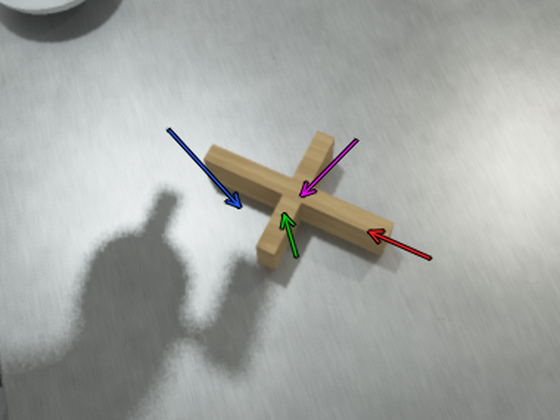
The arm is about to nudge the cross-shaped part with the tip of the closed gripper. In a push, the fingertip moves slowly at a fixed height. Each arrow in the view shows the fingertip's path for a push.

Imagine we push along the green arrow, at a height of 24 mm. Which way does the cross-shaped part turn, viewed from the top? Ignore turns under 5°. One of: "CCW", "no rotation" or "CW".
CW
